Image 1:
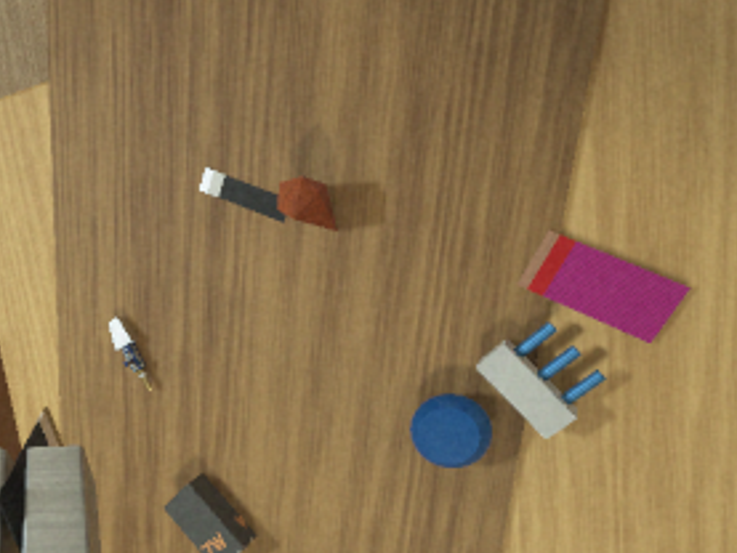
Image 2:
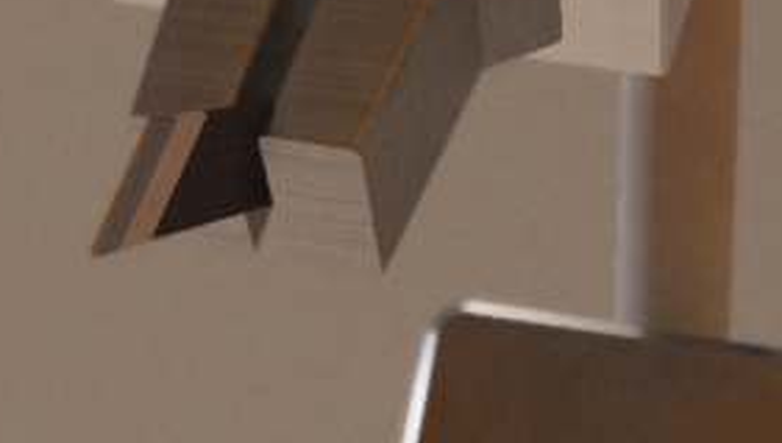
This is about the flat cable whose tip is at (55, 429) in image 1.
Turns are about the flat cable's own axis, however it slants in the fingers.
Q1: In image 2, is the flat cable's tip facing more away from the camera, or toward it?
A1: toward
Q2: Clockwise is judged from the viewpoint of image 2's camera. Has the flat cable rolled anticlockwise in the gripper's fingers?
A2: no
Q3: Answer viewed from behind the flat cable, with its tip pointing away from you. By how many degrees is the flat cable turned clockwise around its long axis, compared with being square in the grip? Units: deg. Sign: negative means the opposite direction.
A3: -17.1
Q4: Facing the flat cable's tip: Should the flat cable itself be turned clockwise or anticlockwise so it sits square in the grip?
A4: anticlockwise
